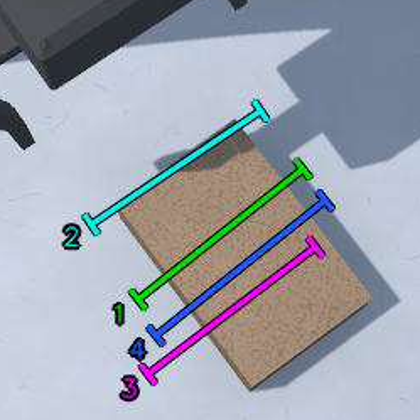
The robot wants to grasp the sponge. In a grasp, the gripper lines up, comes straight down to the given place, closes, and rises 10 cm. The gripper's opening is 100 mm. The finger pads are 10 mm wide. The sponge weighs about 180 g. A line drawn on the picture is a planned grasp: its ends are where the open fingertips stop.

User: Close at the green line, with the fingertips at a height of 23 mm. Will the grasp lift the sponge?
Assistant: Yes
